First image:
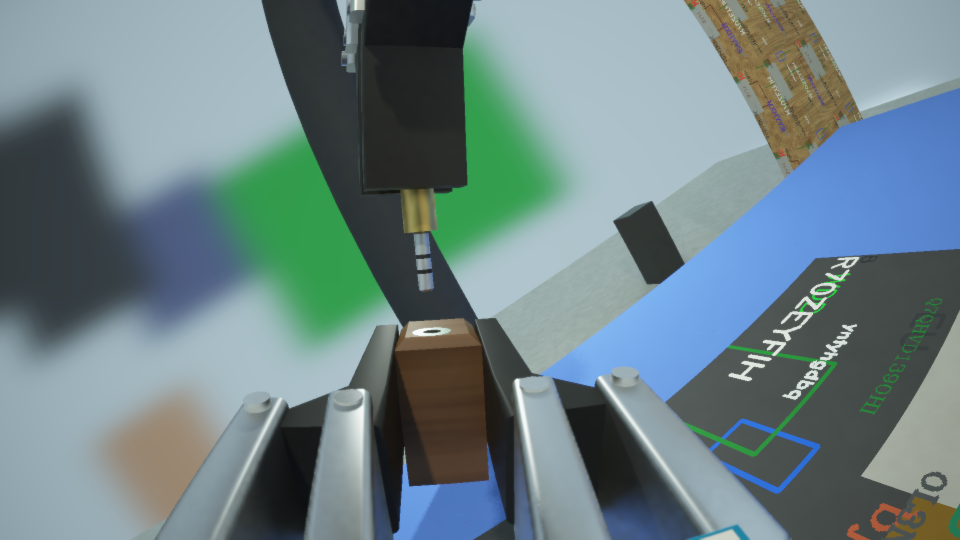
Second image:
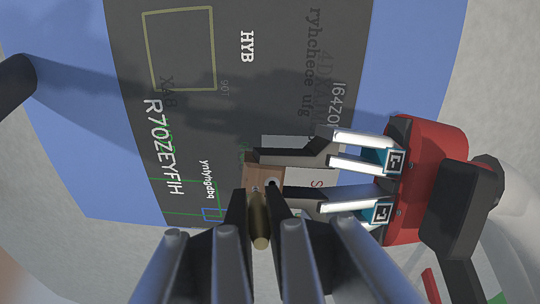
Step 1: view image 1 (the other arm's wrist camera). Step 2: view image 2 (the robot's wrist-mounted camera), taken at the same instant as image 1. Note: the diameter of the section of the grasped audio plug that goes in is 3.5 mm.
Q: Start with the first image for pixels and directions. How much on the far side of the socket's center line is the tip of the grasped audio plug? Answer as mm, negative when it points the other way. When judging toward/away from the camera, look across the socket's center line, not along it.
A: +9.5
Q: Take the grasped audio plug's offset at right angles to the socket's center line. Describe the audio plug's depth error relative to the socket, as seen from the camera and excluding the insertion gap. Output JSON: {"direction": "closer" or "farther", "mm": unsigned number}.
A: {"direction": "farther", "mm": 9.5}
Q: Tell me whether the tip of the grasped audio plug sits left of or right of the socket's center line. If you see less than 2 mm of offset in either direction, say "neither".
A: neither
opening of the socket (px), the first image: (431, 331)
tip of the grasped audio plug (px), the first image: (426, 290)
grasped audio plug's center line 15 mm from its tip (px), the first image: (420, 227)
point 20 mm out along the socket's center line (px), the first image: (426, 239)
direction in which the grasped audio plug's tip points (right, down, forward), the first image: [0.09, 0.99, 0.09]
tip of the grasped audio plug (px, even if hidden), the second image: (255, 188)
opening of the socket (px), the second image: (272, 184)
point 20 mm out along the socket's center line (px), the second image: (276, 197)
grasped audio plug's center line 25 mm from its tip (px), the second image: (257, 209)
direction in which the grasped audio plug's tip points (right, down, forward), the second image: [-0.09, -0.23, 0.97]
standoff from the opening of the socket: 8.0 mm
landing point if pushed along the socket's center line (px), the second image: (254, 183)
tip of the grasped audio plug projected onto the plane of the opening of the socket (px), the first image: (428, 323)
